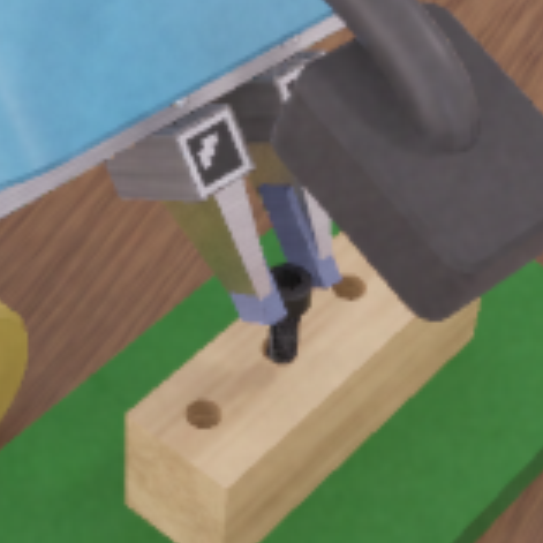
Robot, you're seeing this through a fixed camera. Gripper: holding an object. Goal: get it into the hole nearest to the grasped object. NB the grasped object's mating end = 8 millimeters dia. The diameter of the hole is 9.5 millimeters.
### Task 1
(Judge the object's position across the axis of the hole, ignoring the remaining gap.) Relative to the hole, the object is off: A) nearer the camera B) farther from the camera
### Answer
A
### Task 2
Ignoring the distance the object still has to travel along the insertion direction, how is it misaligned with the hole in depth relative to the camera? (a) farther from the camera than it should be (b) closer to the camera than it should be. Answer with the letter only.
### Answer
b
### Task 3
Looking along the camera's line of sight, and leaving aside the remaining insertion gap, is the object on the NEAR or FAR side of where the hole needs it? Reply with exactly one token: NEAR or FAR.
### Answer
NEAR
